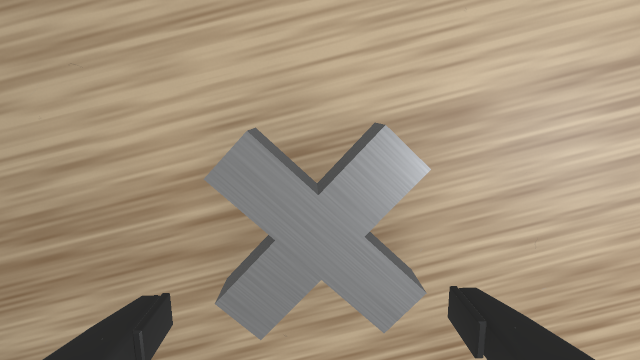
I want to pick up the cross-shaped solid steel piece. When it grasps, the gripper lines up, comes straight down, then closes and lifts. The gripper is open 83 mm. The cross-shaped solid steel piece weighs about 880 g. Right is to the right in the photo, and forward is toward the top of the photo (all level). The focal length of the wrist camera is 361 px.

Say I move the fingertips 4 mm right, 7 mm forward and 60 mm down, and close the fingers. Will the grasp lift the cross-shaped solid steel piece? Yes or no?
Yes

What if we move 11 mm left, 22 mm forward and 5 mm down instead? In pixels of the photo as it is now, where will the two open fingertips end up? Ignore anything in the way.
[133, 232] and [410, 226]

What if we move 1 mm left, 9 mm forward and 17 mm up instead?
[140, 310] and [471, 301]
